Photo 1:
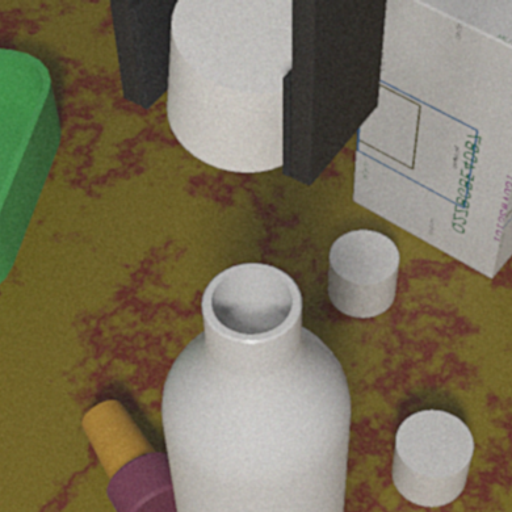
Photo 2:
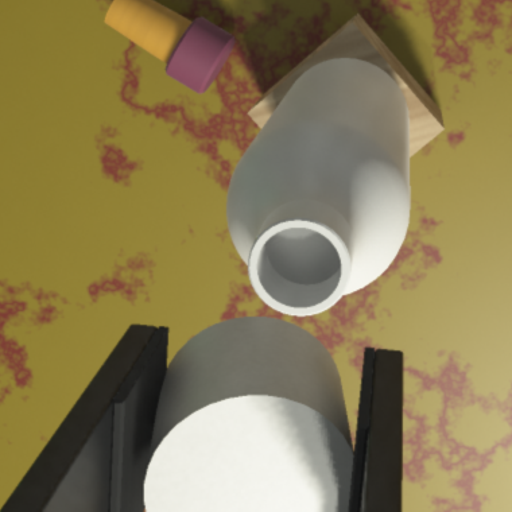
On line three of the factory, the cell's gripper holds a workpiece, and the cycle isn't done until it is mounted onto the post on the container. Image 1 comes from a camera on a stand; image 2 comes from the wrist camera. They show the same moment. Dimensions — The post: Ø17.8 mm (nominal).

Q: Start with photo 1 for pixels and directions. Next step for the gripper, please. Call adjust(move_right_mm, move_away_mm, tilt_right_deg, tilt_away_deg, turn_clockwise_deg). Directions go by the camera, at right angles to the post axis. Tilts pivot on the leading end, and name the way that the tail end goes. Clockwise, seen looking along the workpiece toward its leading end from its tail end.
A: adjust(0.2, -0.8, -7, 7, 0)
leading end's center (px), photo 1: (242, 111)
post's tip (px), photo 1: (251, 301)
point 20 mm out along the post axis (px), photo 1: (248, 229)
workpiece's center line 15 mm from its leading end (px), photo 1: (251, 44)
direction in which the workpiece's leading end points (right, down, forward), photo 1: [-0.13, 0.48, 0.87]
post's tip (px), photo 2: (299, 268)
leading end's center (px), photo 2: (251, 397)
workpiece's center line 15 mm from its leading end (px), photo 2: (252, 471)
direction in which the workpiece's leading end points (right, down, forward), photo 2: [-0.13, -0.26, 0.96]
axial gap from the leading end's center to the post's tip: 46 mm
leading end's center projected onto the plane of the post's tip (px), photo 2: (295, 264)
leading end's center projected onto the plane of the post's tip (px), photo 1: (250, 297)
